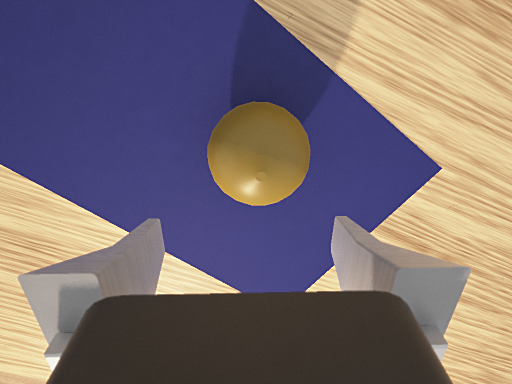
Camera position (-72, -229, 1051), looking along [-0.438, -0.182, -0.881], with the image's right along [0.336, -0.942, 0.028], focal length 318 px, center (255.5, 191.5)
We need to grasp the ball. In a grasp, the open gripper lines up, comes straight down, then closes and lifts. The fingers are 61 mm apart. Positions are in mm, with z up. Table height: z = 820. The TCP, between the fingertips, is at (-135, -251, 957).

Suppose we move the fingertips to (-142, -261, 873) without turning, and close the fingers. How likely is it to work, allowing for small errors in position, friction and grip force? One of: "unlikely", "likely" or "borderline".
borderline
